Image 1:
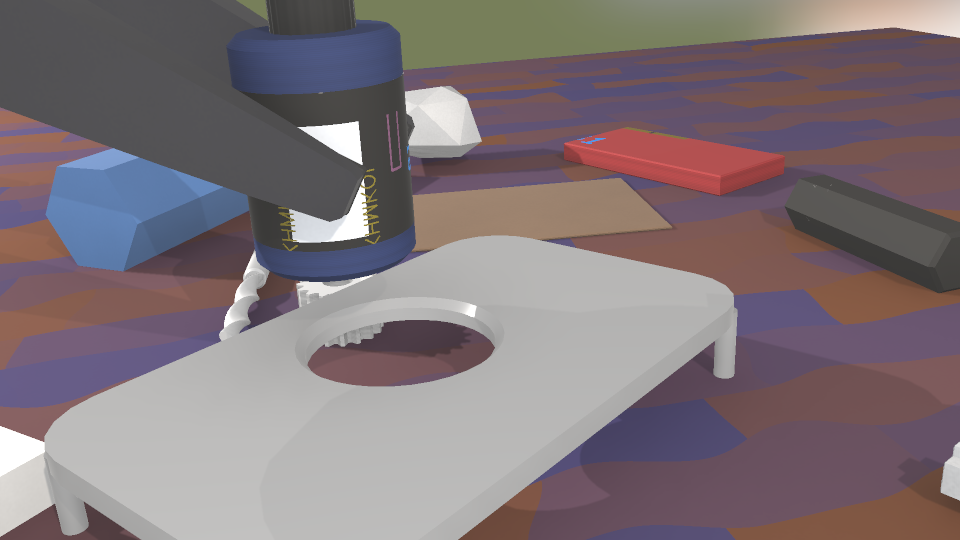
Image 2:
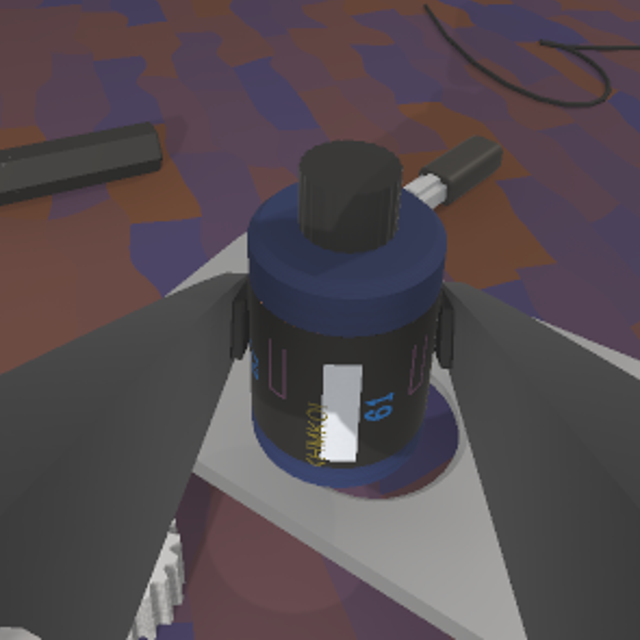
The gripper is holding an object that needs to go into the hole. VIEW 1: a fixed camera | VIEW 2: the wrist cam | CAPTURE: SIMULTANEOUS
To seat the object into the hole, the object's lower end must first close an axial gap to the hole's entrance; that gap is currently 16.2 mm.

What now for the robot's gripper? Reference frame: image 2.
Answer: Shift the object 7.7 mm right and 15.8 mm to the far side. Then guide it straight in.

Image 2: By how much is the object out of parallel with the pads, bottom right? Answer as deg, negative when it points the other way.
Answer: 0
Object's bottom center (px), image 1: (337, 255)
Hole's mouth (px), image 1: (400, 337)
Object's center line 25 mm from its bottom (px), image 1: (326, 148)
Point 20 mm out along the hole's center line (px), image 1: (392, 253)
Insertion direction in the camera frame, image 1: [0.05, 0.93, 0.35]
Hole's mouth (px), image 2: (372, 412)
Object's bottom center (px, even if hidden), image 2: (337, 416)
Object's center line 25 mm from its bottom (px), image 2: (342, 328)
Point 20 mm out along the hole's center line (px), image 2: (376, 351)
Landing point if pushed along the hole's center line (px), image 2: (335, 467)
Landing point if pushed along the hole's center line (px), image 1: (344, 320)

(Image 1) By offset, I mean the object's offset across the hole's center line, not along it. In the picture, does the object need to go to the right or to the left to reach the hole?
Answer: It needs to go to the right.

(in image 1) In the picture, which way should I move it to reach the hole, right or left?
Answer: right
